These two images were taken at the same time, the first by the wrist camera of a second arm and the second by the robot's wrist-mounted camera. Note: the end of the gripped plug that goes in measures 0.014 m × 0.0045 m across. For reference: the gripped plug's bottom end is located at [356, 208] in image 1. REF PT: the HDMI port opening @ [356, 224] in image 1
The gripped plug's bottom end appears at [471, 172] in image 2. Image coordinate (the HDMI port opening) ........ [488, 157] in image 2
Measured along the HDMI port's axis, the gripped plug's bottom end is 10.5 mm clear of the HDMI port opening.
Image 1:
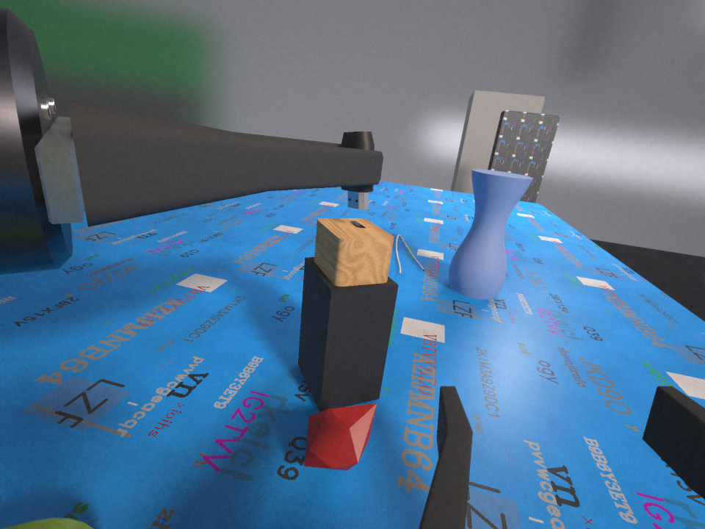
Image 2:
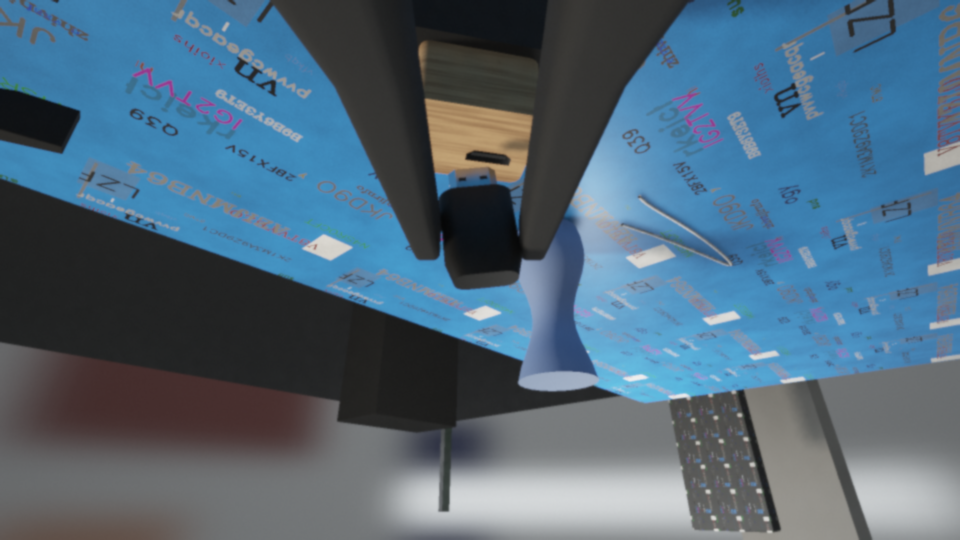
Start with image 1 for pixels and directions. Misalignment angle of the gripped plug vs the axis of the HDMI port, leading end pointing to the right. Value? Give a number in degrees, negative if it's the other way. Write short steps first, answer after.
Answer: Leading end at [356, 208]
30 mm back along its center line: [357, 147]
If it were straight, that would be at [363, 147]
The difference has a component of 6.4 px to the left
At about 2.04 px/mm, that's 6.4 / 2.04 = 3.1 mm
Its back end leans asin(3.1 / 30) = 6° that way, so its leading end points to the right
So: 6

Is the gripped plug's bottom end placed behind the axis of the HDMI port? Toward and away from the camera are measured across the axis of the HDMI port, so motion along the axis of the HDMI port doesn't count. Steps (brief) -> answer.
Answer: Image 1: leading end at [356, 208], HDMI port at [356, 224]
Image 2: leading end at [471, 172], HDMI port at [488, 157]
Let g be the gap along the axis, d the offset away from image 1's camera, and s the offset to the right in image 1
s ≈ -1.1 mm
In image 1 it looks 8.3 mm out along the axis: 0.97 g + 0.26 d = 8.3
In image 2 it looks -5.2 mm across the axis (right is positive): 0.78 d - 0.62 s = -5.2
Solving: g = 10.6 mm, d = -7.5 mm
So: No

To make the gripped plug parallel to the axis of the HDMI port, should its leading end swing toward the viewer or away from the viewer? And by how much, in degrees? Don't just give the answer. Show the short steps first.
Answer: If it were straight, the gripped plug would be seen about 78° from end-on
It's seen about 81° from end-on
Its back end leans 81 - 78 = 3° away from the viewer, so its leading end points toward the viewer
So: 3° away

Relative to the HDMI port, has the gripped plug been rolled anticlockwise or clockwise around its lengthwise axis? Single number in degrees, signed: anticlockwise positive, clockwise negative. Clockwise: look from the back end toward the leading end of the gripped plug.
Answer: 11

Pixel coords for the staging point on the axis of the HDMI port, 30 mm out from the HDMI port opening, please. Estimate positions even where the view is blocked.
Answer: [363, 168]

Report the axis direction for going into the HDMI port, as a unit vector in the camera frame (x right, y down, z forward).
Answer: [-0.11, 0.93, 0.36]

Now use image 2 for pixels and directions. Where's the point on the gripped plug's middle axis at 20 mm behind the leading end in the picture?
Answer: [479, 227]

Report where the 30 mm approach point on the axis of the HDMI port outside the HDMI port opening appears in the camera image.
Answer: [489, 237]

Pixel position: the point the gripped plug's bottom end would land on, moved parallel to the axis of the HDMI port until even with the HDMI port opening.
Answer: [471, 145]

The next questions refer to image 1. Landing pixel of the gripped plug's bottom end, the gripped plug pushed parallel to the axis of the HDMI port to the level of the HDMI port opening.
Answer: [354, 227]

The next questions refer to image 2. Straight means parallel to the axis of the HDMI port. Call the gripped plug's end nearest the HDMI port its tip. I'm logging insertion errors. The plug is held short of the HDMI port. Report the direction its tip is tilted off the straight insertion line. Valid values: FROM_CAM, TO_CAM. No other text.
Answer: FROM_CAM

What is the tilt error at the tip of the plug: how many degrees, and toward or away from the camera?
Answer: 3° away from the camera

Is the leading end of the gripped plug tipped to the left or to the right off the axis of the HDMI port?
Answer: Left
